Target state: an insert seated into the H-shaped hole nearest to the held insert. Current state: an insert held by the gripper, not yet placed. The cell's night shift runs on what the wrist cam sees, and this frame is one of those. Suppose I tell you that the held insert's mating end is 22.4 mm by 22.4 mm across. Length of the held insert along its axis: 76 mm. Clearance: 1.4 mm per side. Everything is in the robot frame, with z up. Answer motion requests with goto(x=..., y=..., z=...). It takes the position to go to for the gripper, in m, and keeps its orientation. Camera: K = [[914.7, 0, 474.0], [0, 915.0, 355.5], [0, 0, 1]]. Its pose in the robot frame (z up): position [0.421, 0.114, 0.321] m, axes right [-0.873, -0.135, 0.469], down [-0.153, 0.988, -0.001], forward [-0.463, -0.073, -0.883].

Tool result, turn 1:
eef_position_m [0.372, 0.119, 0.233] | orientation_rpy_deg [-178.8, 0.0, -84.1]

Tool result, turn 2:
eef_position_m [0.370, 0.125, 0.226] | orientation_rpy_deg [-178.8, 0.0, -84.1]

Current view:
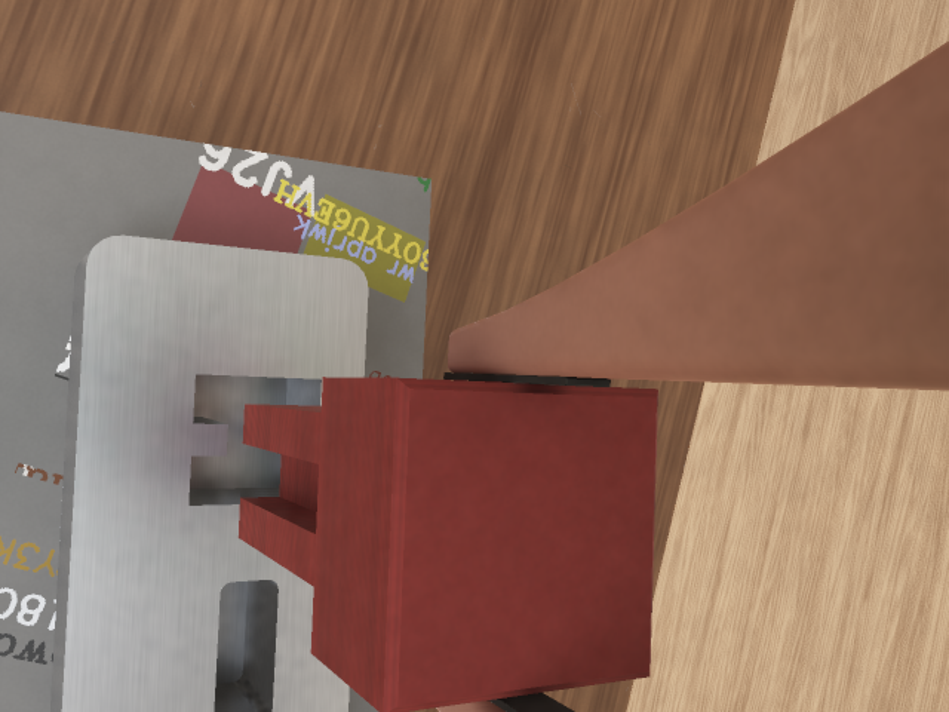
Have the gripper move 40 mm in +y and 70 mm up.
goto(x=0.370, y=0.165, z=0.296)

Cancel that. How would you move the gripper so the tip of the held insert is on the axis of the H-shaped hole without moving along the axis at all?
goto(x=0.372, y=0.122, z=0.226)

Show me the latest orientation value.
[-178.8, 0.0, -84.1]

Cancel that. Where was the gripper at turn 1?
[0.372, 0.119, 0.233]
